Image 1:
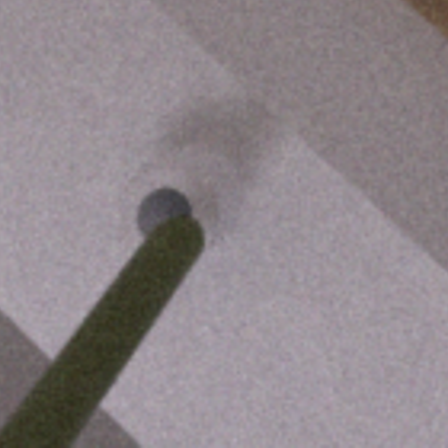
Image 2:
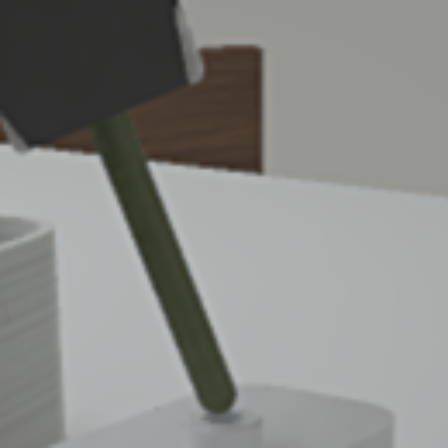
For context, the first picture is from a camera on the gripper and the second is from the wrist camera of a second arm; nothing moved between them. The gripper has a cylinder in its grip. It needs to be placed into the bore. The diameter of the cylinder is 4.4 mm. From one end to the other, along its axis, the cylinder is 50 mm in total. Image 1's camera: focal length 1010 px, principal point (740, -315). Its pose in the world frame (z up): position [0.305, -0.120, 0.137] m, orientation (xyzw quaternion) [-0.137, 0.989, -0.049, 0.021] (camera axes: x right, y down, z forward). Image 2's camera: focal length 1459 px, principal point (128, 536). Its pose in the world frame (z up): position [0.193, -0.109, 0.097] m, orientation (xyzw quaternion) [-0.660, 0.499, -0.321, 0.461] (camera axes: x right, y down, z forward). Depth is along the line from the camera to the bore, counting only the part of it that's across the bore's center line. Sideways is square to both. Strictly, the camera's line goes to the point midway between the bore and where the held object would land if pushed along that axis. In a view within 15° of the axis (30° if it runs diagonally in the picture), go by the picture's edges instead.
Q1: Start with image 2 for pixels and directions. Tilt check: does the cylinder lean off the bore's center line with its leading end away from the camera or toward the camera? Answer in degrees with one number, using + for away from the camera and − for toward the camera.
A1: +1
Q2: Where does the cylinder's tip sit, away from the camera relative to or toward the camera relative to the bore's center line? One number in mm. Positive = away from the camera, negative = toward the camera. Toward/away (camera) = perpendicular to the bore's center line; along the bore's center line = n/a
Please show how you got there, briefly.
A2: Image 2: leading end at (224, 412), bore at (223, 417)
Image 1: leading end at (188, 225), bore at (164, 217)
Let g be the gap along the axis, d the offset away from image 2's camera, and s the offset to the right in image 2
s ≈ 0.1 mm
In image 2 it looks 0.6 mm out along the axis: 0.96 g + 0.29 d = 0.6
In image 1 it looks 1.7 mm across the axis (down is positive): -0.6 d - 0.8 s = 1.7
Solving: g = 1.5 mm, d = -3.0 mm
Answer: -3.0
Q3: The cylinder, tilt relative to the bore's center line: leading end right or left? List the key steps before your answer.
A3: Leading end at (224, 412)
30 mm back along its center line: (119, 150)
If it were straight, that would be at (220, 127)
The difference has a component of 101.1 px left
At about 9.85 px/mm, that's 101.1 / 9.85 = 10.3 mm
Its back end leans asin(10.3 / 30) = 20° that way, so its leading end points right
Answer: Right
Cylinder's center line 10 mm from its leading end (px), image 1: (113, 330)
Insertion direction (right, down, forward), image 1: [0.03, 0.10, 0.99]
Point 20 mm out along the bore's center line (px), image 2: (220, 236)
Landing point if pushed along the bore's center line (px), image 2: (224, 425)
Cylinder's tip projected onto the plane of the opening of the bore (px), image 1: (199, 217)
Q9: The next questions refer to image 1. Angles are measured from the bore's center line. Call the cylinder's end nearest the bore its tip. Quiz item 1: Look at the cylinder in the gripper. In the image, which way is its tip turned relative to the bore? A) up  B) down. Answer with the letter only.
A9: A
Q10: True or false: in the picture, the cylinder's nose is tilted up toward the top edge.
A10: True
